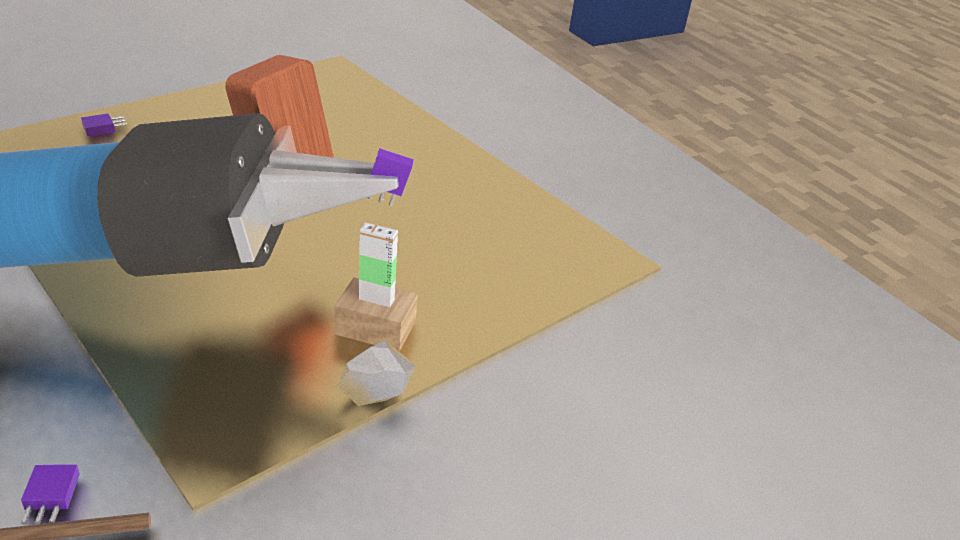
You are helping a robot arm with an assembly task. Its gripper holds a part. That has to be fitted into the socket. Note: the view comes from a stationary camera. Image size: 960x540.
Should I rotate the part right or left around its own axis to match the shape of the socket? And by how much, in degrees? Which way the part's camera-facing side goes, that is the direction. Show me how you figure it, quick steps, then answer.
Across its bottom, its midline runs from (367, 197) to (392, 205)
Matched to the socket, that would run from (368, 195) to (391, 207)
So it's rolled about 14° right
=> left, 14°
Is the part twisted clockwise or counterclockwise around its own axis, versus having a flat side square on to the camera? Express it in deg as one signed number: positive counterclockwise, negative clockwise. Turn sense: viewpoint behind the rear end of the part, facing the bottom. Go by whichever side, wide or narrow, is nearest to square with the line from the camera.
4
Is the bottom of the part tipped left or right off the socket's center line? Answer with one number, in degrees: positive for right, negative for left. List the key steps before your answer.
Bottom at (380, 201)
20 mm back along its center line: (392, 168)
If it were straight, that would be at (381, 164)
The difference has a component of 10.7 px right
At about 2.23 px/mm, that's 10.7 / 2.23 = 4.8 mm
Its rear end leans asin(4.8 / 20) = 14° that way, so its bottom points left
=> -14
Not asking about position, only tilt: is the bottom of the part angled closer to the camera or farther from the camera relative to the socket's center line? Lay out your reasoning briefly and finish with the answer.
Bottom at (380, 201)
20 mm back along its center line: (392, 168)
If it were straight, that would be at (381, 164)
The difference has a component of 2.3 px closer to the camera
At about 1.13 px/mm, that's 2.3 / 1.13 = 2.0 mm
Its rear end leans asin(2.0 / 20) = 6° that way, so its bottom points farther from the camera
=> farther
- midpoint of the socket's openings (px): (378, 229)
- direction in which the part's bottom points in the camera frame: [-0.34, 0.70, 0.63]
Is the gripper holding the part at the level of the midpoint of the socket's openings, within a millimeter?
no
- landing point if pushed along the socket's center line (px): (379, 229)
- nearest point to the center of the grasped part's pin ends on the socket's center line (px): (379, 201)
